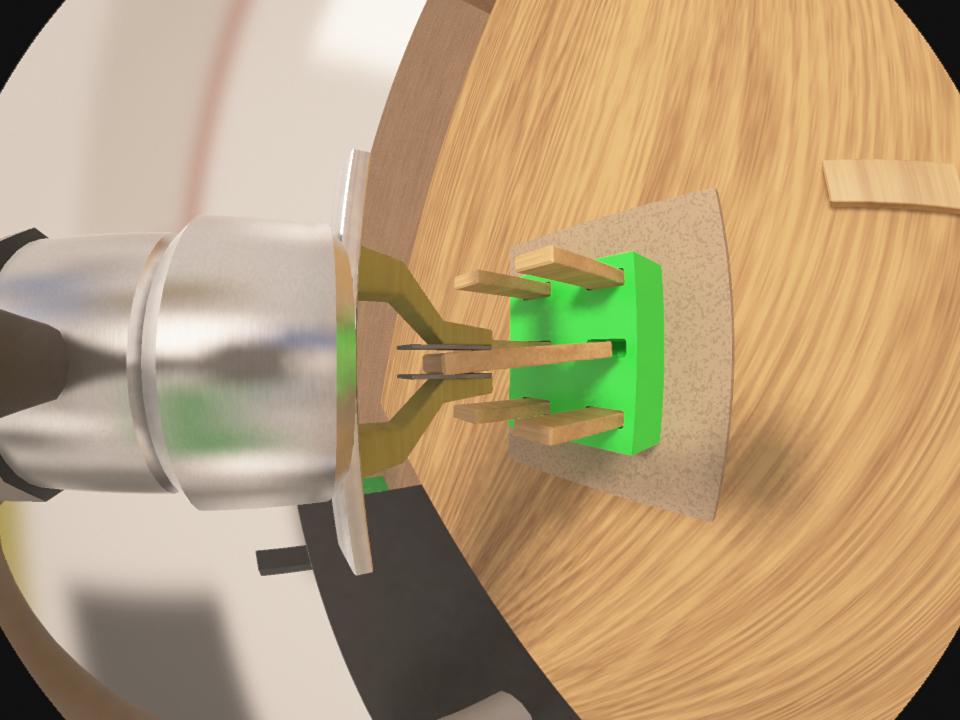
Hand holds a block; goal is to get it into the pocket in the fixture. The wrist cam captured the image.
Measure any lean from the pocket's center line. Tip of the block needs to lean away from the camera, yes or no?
Yes
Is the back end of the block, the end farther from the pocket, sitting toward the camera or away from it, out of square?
Away from it
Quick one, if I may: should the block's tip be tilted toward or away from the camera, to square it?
Away
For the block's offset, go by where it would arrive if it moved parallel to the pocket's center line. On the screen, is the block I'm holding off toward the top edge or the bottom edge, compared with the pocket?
bottom
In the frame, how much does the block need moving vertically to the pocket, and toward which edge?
1.0 mm, toward the top edge
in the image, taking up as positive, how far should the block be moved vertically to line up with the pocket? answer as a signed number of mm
+1.0 mm
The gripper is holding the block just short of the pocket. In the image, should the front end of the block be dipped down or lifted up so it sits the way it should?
down
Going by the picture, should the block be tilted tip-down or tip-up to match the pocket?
tip-down
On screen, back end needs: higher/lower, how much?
Higher, 5°
